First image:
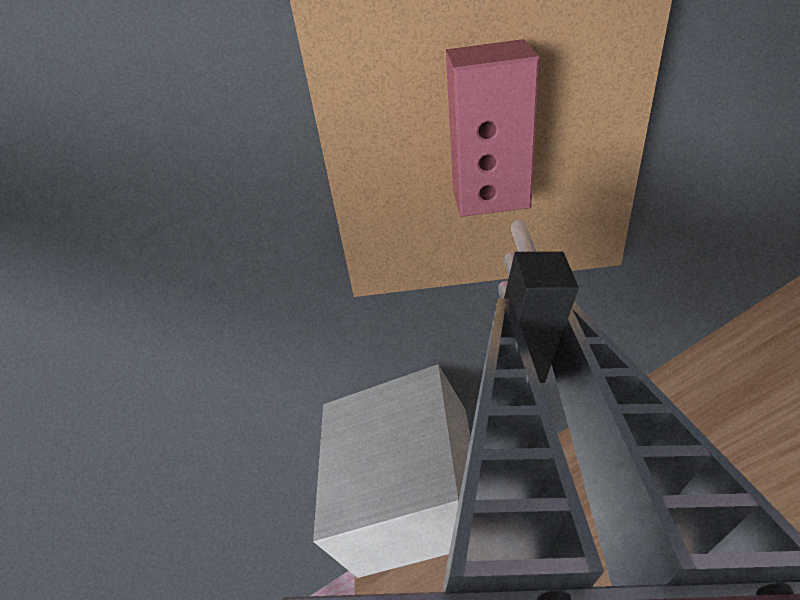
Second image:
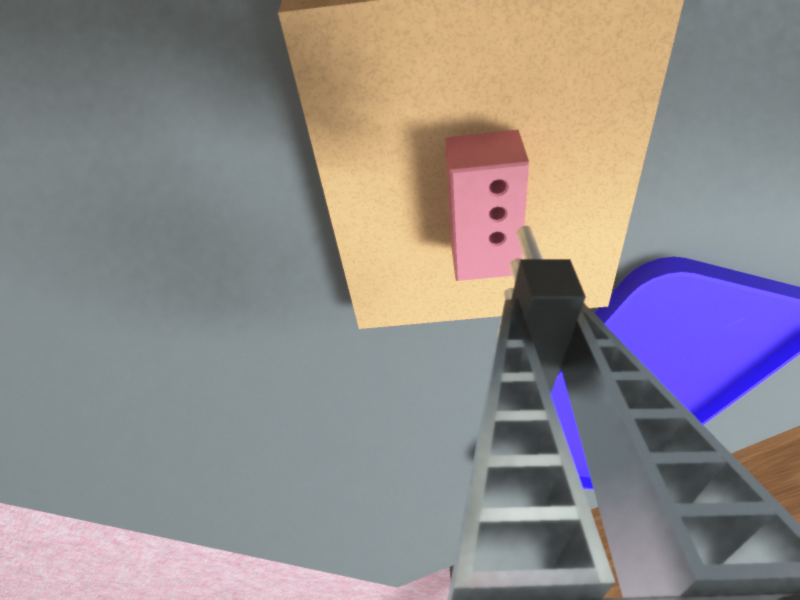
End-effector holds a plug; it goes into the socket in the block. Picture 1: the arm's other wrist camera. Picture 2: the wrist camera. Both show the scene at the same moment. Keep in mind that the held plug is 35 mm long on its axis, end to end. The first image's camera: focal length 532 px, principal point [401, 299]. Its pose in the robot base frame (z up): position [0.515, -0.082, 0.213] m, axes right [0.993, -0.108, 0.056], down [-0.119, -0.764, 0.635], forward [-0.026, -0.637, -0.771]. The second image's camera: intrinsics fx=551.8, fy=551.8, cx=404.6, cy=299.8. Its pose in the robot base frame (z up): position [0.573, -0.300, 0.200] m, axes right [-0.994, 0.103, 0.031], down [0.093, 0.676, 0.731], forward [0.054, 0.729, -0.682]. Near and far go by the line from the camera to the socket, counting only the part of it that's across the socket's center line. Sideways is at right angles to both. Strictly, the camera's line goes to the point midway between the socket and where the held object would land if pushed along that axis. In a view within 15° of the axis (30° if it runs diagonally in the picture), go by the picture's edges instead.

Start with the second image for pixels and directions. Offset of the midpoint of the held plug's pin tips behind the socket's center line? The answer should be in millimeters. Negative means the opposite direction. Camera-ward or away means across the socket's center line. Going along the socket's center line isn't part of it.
-12.5
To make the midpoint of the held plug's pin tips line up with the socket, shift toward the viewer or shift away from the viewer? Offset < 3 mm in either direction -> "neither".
away
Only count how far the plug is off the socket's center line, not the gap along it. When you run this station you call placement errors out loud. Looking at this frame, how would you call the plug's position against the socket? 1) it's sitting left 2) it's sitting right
2
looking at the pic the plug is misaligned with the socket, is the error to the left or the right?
to the right
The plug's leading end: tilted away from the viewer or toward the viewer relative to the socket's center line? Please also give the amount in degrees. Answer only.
3.4° away
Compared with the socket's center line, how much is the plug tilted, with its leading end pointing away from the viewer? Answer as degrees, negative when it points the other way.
3.4
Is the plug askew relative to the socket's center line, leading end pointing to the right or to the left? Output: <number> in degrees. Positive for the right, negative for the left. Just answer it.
-1.8
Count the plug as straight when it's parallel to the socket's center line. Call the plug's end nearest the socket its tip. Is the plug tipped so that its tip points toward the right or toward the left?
Its tip points toward the left.
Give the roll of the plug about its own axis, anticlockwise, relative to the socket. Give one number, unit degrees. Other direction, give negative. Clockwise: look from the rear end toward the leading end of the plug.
-8.2
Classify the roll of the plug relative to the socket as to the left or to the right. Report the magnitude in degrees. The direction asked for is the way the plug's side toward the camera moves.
8.2° right
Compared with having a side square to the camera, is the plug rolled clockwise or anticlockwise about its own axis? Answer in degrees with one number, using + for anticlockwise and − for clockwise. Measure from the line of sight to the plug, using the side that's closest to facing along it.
-22.6
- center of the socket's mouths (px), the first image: [487, 163]
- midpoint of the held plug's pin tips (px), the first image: [511, 257]
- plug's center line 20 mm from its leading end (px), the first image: [525, 301]
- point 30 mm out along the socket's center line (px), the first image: [505, 205]
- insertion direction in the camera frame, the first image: [-0.06, -0.63, 0.77]
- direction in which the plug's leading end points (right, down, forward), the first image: [-0.04, -0.68, 0.73]
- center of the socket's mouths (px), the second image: [497, 214]
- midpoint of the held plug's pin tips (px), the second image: [517, 264]
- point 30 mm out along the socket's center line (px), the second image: [510, 270]
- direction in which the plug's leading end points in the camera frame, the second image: [-0.04, -0.68, 0.73]
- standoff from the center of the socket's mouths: 40.3 mm
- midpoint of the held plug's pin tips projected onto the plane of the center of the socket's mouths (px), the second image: [498, 186]
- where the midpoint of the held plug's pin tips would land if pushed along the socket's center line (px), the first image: [488, 195]
